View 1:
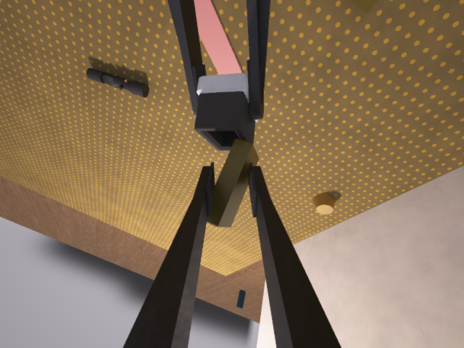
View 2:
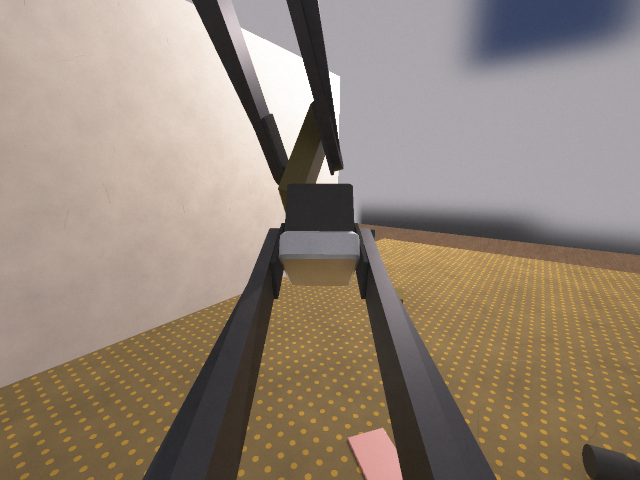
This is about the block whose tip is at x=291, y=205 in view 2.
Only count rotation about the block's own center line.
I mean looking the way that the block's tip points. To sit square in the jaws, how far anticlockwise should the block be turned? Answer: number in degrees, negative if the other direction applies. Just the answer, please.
-16

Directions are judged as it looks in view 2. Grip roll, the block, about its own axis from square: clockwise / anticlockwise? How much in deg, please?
16° clockwise
